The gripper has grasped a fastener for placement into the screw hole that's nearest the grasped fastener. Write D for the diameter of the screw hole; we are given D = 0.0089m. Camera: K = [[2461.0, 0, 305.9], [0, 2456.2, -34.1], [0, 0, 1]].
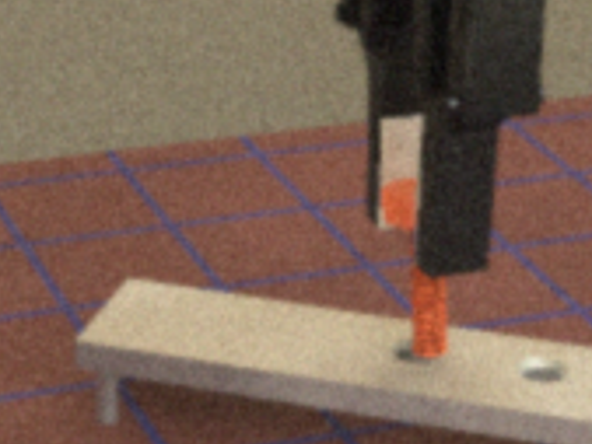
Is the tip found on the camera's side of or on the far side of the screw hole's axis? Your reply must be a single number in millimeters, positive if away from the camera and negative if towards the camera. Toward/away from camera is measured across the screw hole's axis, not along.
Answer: -1.6
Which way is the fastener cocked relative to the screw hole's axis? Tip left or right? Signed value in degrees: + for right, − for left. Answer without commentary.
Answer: 4
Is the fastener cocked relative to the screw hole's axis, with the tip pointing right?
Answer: yes
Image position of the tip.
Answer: (430, 351)
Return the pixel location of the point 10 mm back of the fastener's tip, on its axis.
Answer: (428, 308)
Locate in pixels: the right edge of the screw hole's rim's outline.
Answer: (435, 351)
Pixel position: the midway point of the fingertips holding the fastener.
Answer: (425, 242)
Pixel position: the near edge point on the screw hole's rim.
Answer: (414, 359)
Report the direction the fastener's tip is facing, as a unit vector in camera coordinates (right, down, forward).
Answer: [0.04, 0.99, 0.16]
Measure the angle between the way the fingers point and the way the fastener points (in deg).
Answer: 9
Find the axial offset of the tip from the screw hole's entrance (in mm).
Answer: 0.7
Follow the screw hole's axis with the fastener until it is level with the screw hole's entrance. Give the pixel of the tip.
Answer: (430, 354)
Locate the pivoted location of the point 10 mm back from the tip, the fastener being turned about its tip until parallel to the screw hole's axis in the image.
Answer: (432, 310)
